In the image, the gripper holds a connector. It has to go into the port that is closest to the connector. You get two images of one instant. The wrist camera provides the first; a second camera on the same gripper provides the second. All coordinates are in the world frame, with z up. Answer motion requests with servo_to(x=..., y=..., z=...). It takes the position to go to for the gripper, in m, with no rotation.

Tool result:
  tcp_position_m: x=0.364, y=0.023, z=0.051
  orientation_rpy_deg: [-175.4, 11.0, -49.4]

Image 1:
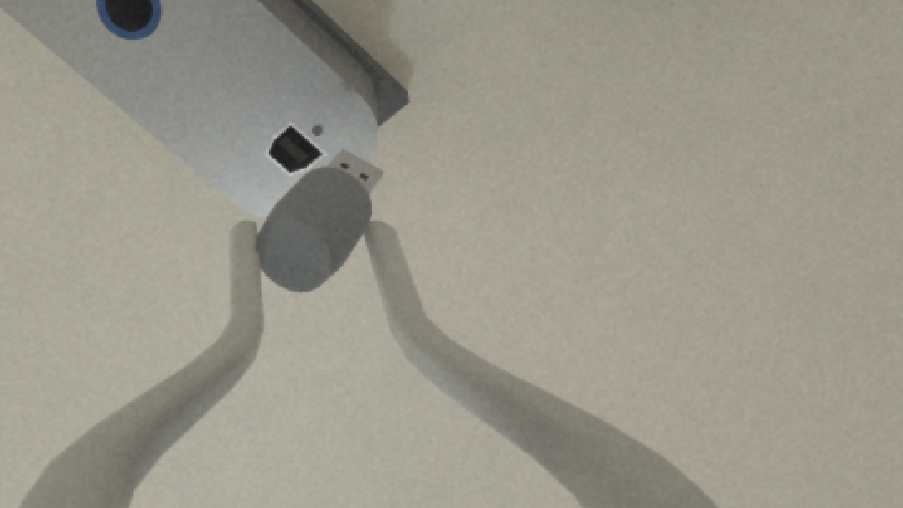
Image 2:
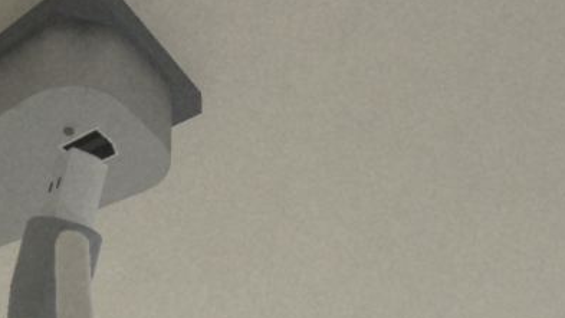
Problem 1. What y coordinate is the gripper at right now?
0.023 m

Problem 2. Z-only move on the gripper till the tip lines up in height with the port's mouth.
servo_to(x=0.364, y=0.023, z=0.039)

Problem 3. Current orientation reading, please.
[-175.4, 11.0, -49.4]
